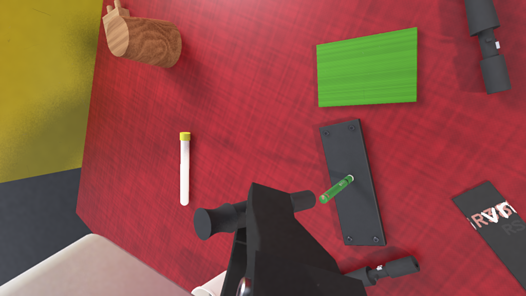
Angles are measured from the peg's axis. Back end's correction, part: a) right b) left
a
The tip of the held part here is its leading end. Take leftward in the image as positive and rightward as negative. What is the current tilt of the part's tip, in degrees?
-13°
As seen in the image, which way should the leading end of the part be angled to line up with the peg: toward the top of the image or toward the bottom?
top
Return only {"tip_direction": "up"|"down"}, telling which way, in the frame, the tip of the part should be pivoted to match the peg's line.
{"tip_direction": "up"}
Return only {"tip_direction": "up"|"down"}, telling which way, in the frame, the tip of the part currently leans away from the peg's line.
{"tip_direction": "down"}
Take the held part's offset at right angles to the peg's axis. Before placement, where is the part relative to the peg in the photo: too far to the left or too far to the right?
It's too far to the left.
